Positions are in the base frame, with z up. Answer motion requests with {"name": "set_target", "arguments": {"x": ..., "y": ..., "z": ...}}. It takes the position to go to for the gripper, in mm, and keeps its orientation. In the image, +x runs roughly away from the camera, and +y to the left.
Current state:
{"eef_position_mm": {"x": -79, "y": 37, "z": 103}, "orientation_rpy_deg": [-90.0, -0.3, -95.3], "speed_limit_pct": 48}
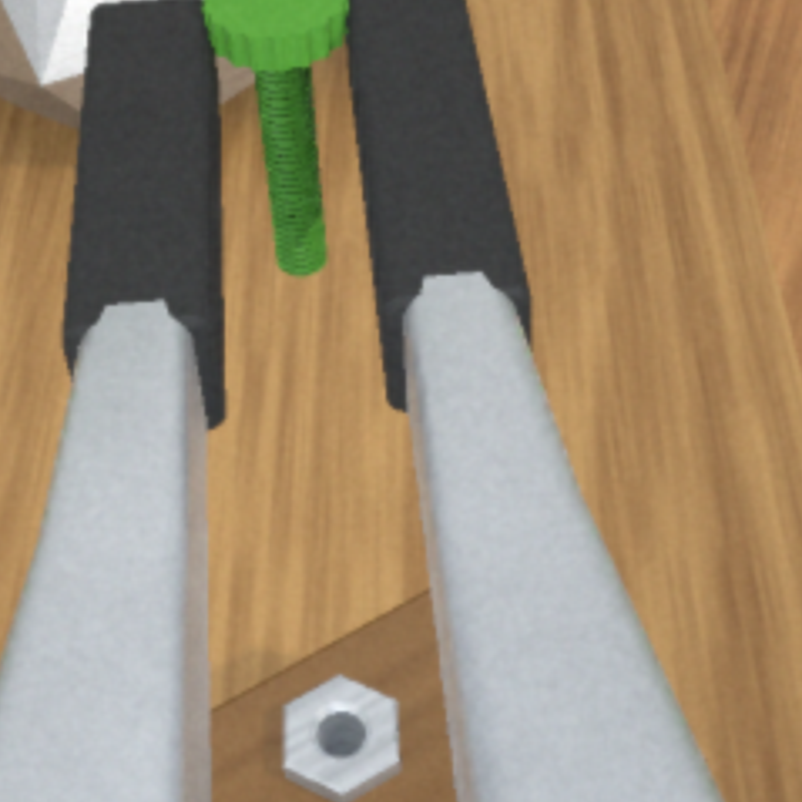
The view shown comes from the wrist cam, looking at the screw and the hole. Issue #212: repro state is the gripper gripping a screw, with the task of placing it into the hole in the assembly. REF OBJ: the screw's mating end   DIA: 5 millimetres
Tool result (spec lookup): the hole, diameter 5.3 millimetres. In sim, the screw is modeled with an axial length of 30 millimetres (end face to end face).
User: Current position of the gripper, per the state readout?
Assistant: {"x": -79, "y": 37, "z": 103}
